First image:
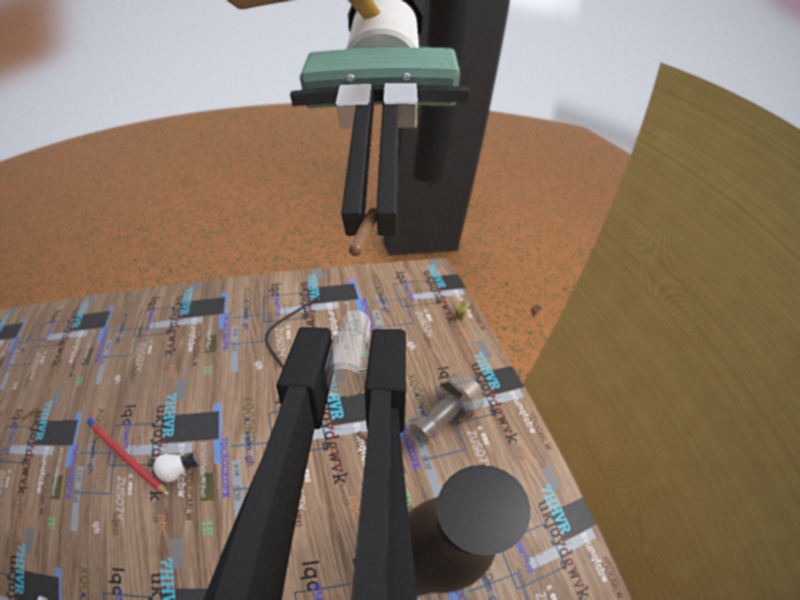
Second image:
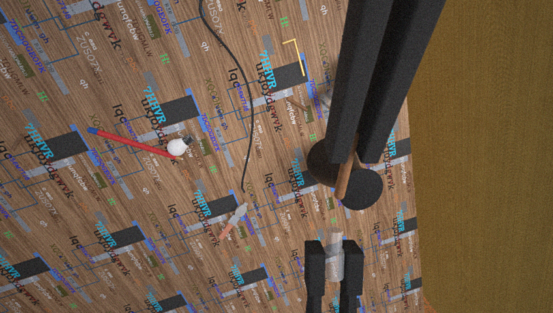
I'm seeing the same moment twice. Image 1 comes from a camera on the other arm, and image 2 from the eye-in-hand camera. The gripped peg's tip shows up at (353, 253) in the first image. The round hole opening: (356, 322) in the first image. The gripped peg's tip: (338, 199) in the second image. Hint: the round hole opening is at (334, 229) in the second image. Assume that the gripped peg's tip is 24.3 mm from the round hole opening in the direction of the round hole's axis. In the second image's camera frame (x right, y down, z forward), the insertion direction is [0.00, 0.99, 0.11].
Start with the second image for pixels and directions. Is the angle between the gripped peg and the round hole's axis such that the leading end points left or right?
Left

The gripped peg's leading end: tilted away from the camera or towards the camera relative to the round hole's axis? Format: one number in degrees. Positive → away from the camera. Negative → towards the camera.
6.5

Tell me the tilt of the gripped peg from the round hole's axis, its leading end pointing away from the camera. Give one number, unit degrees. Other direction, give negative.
6.5

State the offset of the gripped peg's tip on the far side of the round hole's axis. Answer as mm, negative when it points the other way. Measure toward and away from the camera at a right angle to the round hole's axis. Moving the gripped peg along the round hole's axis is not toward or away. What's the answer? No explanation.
-16.0

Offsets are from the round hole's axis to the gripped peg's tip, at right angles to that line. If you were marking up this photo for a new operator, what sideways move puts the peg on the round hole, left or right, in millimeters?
Left, 1.6 mm

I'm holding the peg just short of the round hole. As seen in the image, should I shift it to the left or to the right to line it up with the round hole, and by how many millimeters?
To the left, 1.6 mm
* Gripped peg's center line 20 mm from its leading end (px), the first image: (365, 229)
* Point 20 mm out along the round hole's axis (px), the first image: (361, 294)
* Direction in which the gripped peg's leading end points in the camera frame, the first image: [-0.16, 0.63, -0.76]
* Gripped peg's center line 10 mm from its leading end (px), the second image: (342, 181)
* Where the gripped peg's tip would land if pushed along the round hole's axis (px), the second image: (336, 242)
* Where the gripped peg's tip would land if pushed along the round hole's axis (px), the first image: (344, 281)
